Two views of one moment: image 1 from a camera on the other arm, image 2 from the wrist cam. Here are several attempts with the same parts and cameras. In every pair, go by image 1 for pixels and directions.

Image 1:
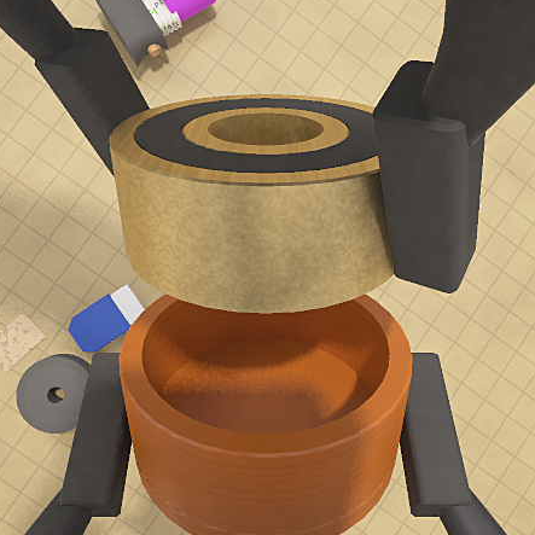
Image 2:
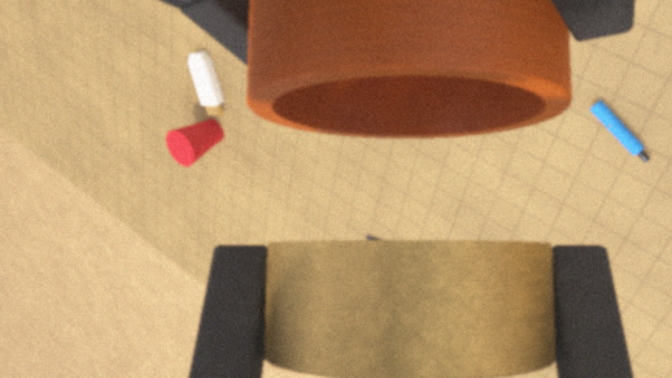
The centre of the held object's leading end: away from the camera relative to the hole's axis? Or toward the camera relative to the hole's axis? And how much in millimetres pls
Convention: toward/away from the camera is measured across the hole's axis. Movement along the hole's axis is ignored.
0 mm
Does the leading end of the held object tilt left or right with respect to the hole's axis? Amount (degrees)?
0°

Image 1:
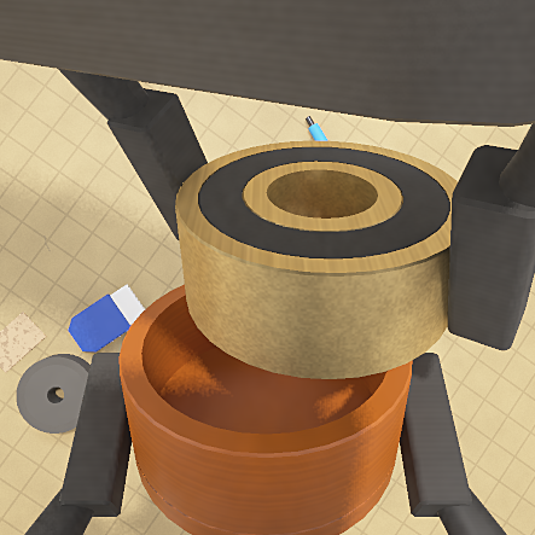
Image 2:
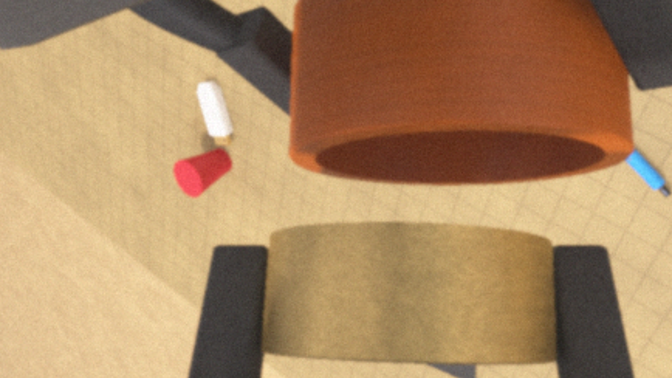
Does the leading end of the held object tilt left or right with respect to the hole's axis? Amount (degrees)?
0°

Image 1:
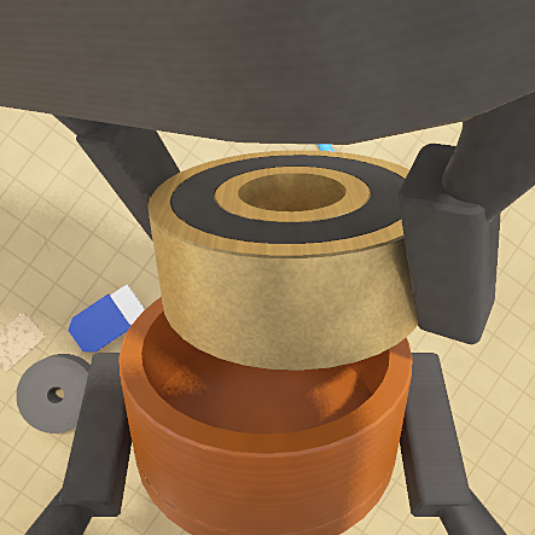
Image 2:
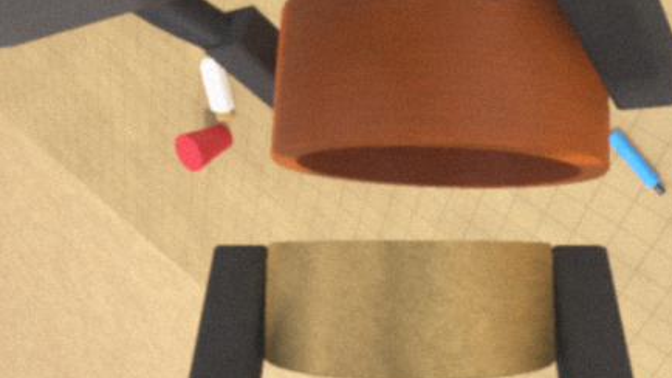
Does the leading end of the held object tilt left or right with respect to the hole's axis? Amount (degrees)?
Right, 2°

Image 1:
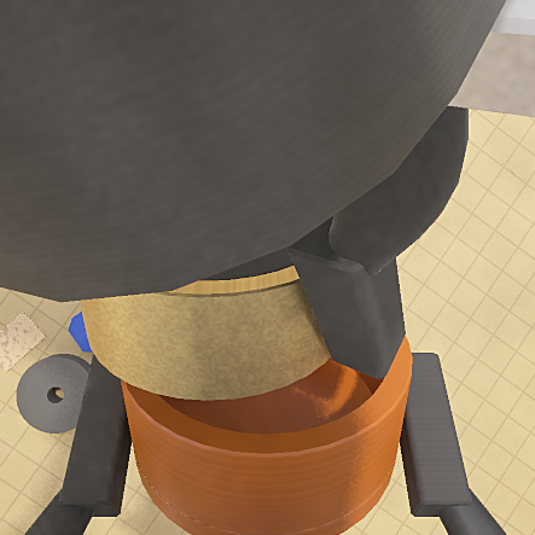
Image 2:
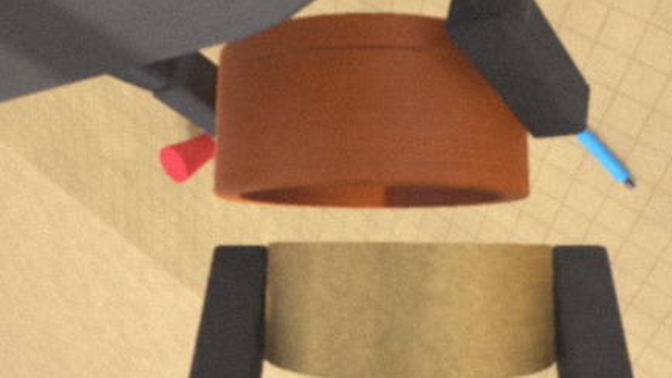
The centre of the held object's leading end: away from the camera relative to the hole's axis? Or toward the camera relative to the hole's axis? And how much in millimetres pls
Toward, 1 mm
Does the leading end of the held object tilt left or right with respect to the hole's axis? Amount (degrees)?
0°

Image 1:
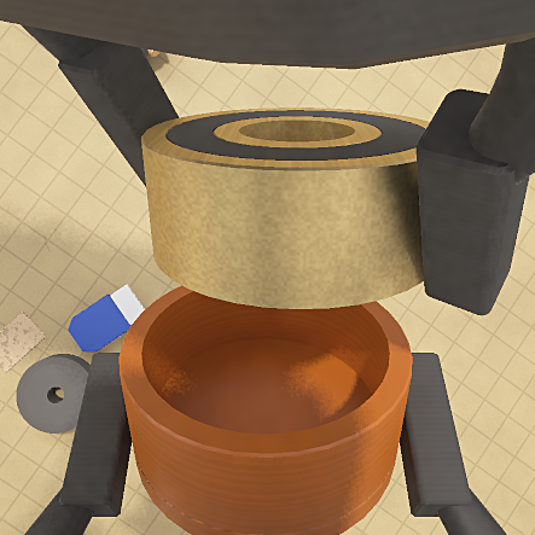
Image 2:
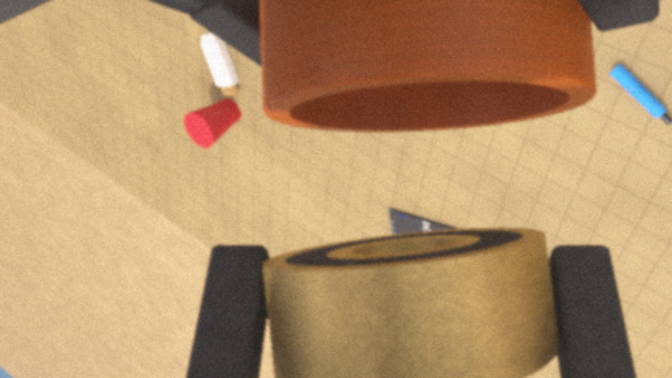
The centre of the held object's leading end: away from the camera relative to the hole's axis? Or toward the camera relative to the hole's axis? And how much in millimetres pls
Toward, 2 mm
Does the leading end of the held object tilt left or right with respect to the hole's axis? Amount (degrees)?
Right, 1°

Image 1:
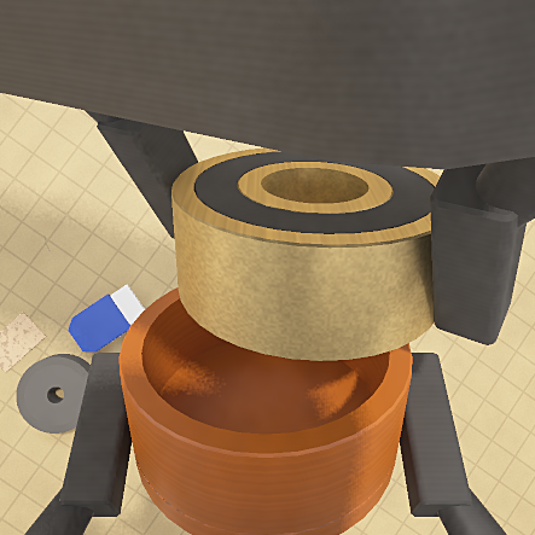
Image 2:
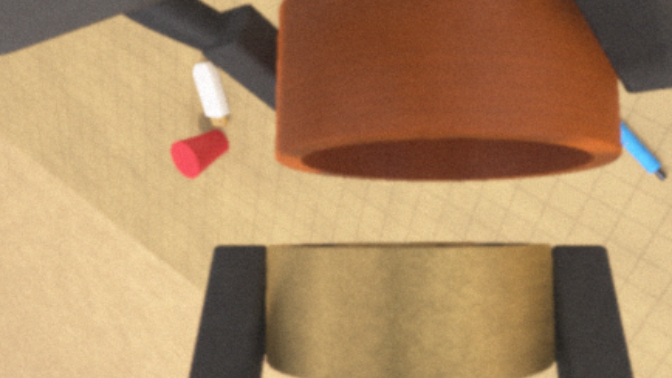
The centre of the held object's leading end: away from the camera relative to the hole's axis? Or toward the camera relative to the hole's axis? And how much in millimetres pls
Away, 1 mm
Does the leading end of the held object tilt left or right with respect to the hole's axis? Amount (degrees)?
Left, 1°
